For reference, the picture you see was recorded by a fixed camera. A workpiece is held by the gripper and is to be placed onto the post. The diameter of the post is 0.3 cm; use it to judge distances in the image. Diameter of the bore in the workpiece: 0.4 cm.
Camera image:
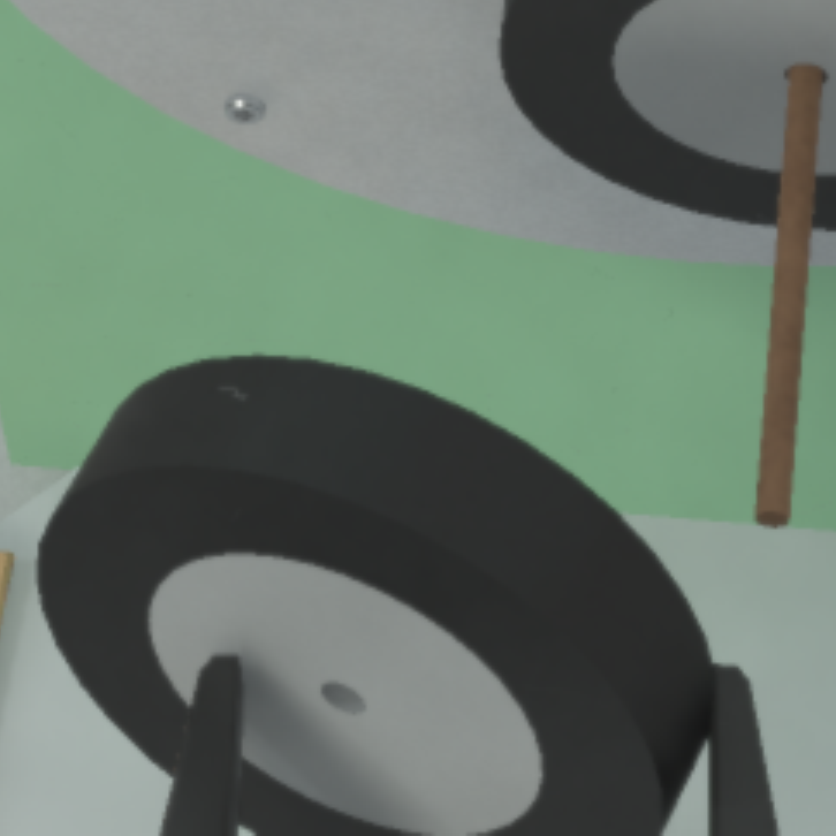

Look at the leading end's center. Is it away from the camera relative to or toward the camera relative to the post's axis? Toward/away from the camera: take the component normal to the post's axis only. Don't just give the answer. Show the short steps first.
Leading end at [406, 580], post at [772, 519]
Gap along the axis ≈ 13.3 mm
Pushed straight on, it lands at [423, 438]
Its miss has a component of 45.6 px toward the camera
Scale that way ≈ 5.32 px/mm
Offset = 45.6 / 5.32 = 8.6 mm
Answer: Toward
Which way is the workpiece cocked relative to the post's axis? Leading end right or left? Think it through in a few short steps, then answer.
Leading end at [406, 580]
10 mm back along its center line: [356, 673]
If it were straight, that would be at [393, 691]
The difference has a component of 37.8 px left
At about 12.23 px/mm, that's 37.8 / 12.23 = 3.1 mm
Its back end leans asin(3.1 / 10) = 18° that way, so its leading end points right
Answer: Right
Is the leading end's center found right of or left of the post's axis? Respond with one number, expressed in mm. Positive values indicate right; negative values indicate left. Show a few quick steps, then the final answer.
Leading end at [406, 580], post at [772, 519]
Gap along the axis ≈ 13.3 mm
Pushed straight on, it lands at [423, 438]
Its miss has a component of 354.6 px left
Scale that way ≈ 11.78 px/mm
Offset = 354.6 / 11.78 = 30.1 mm
Answer: -30.1
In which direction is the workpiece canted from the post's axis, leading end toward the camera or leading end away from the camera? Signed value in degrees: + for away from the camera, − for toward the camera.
+9
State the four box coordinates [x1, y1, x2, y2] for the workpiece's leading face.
[106, 350, 720, 796]
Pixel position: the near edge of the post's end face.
[773, 511]
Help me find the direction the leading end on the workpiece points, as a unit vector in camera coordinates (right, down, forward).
[0.40, -0.68, 0.61]
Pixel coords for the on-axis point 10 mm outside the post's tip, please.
[764, 626]
